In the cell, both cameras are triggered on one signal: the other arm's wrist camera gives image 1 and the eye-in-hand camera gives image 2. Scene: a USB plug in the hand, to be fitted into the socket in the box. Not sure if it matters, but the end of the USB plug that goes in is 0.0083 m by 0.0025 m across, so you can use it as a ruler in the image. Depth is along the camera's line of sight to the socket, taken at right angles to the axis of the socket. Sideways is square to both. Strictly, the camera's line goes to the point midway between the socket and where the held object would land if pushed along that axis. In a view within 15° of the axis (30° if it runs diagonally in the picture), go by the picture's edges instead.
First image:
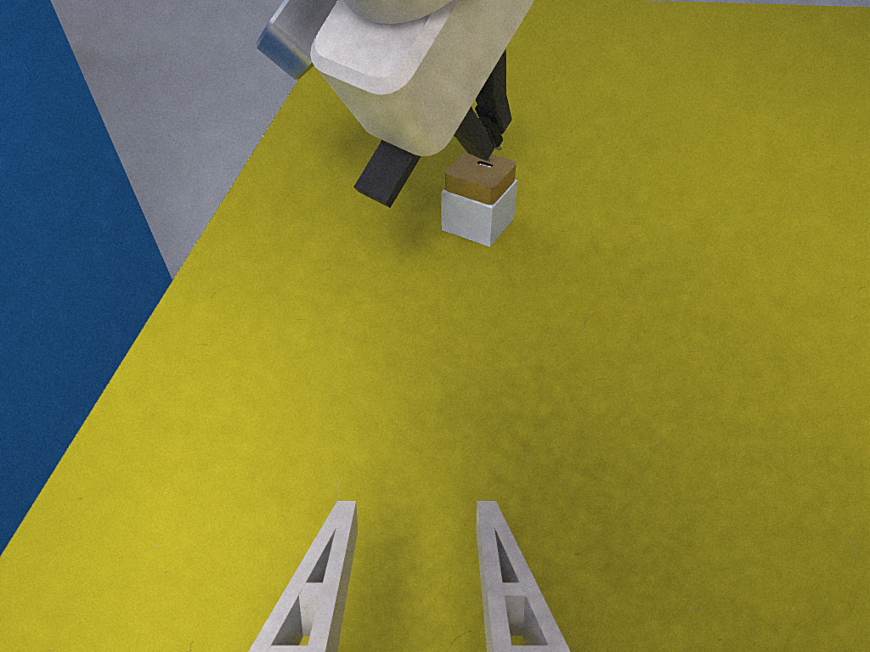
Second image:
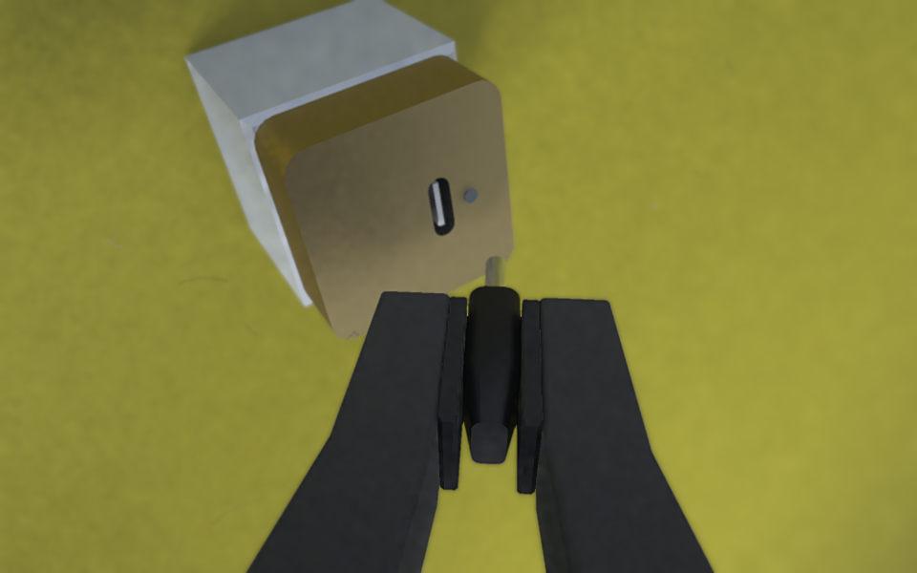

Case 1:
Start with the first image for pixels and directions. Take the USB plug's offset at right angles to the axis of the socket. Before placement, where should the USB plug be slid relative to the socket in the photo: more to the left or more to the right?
It should be slid more to the left.
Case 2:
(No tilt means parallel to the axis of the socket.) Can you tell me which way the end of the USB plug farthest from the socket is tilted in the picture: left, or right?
Left
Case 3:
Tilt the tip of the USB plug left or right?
Left
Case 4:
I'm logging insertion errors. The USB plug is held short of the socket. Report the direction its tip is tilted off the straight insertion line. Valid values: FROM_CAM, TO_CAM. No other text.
FROM_CAM
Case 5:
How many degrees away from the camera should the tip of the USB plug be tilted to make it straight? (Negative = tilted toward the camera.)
-32°
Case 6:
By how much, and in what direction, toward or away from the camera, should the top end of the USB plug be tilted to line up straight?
32° away from the camera
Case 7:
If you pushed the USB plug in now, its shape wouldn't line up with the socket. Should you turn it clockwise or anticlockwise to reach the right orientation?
Turn it anticlockwise.
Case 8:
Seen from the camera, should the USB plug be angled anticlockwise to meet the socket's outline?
Yes
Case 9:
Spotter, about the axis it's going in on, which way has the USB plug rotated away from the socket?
Clockwise
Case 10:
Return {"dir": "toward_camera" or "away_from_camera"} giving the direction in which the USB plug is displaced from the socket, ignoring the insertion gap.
{"dir": "toward_camera"}
